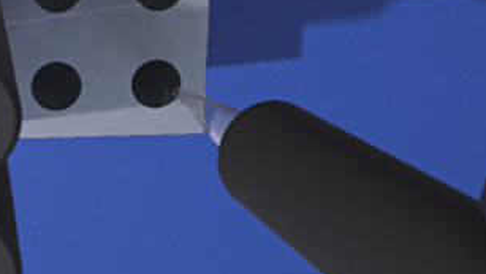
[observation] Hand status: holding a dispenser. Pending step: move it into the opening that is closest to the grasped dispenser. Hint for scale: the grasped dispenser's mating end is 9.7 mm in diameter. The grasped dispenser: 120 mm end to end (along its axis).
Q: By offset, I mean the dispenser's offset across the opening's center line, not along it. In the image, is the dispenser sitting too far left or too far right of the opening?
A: Right
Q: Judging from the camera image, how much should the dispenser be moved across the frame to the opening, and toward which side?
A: 2.2 mm toward the left
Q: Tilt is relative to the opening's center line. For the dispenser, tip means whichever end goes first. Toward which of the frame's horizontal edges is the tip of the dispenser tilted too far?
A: Toward the bottom edge
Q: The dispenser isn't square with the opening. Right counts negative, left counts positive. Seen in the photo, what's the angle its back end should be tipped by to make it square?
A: 6°
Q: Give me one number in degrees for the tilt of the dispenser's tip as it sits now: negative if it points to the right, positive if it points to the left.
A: +6°
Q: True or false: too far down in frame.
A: False
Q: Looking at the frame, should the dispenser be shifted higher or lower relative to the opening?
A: Lower
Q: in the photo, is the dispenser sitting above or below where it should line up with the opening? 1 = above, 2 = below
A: 1
